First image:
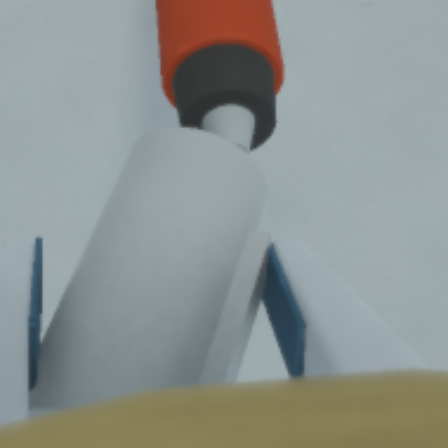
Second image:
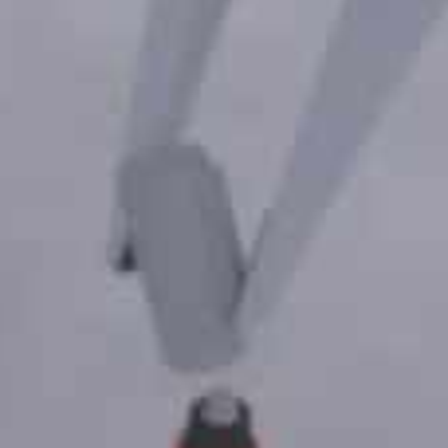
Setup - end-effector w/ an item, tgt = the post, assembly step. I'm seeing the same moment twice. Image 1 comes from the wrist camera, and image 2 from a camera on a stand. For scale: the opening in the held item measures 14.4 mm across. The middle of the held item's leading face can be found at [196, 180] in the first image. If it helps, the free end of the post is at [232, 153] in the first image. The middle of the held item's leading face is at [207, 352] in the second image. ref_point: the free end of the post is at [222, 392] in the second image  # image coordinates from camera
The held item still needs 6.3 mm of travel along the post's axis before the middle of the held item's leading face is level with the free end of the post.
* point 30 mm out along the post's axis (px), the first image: [257, 352]
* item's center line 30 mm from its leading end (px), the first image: [120, 376]
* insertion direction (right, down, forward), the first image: [0.00, -0.69, 0.72]
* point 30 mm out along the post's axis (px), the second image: [232, 269]
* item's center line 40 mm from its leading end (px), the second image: [162, 169]
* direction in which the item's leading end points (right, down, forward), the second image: [0.28, 0.85, 0.44]
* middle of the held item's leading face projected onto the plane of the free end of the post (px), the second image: [205, 377]
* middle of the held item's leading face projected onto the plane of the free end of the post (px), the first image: [193, 143]

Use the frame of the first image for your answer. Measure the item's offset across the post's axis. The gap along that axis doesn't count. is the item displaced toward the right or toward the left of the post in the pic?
toward the left

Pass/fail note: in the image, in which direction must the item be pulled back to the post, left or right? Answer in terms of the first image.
Right

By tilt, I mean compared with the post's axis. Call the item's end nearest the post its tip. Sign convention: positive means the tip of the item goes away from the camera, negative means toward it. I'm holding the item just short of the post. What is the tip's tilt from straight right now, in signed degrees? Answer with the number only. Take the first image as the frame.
4

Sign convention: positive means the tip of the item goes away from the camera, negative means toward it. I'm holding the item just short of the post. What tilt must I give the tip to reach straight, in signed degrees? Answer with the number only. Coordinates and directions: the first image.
-4

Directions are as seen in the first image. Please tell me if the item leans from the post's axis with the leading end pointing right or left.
right

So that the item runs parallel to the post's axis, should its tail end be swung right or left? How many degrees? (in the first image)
right, 19°

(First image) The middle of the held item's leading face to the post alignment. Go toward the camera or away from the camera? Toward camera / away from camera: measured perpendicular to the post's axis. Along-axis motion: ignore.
away

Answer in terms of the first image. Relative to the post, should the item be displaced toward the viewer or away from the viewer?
Away from the viewer
